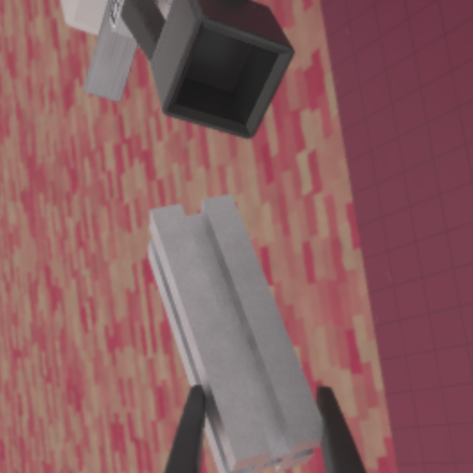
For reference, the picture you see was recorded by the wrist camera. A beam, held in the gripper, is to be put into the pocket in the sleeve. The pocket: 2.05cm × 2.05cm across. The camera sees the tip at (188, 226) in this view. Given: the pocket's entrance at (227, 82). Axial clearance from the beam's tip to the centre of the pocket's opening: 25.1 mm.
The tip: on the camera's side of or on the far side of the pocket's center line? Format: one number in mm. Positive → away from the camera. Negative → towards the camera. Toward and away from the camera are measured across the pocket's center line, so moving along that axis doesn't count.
+19

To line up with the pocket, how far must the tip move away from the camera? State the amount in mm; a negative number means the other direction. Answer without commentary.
-19

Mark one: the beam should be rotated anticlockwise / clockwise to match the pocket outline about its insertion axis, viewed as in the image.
clockwise

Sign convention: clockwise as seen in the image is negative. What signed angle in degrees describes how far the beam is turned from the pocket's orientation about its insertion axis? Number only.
21

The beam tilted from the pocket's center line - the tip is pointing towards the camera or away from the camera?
Towards

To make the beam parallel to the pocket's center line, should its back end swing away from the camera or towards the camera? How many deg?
Towards, 20 deg

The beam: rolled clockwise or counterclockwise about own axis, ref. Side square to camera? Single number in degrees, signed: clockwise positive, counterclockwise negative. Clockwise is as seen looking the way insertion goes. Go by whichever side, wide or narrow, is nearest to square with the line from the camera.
+16

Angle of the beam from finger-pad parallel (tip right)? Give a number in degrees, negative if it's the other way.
-19

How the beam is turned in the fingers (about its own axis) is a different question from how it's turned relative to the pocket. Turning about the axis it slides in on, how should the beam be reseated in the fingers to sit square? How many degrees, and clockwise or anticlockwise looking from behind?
8 degrees anticlockwise

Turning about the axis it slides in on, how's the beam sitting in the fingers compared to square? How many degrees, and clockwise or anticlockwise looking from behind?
8 degrees clockwise

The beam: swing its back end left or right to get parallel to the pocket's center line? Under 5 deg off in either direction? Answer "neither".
neither

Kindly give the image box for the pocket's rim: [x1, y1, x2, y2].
[175, 30, 281, 128]

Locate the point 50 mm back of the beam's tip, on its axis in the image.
(254, 409)

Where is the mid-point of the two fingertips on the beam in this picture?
(260, 398)

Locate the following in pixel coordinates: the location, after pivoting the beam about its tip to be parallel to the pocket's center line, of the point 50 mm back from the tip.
(227, 379)

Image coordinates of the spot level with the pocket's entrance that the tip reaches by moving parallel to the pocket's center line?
(174, 170)

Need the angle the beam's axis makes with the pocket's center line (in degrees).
20 deg
